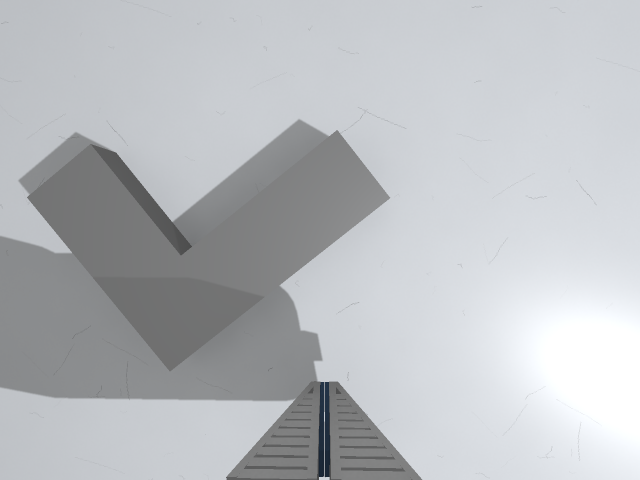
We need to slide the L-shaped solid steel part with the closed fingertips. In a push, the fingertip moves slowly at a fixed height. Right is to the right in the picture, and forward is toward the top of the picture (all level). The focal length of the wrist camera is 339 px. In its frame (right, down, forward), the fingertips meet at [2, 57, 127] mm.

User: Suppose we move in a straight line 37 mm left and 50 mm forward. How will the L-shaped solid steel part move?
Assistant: It slides along with almost no turn.

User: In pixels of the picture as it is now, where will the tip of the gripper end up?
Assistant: [224, 260]
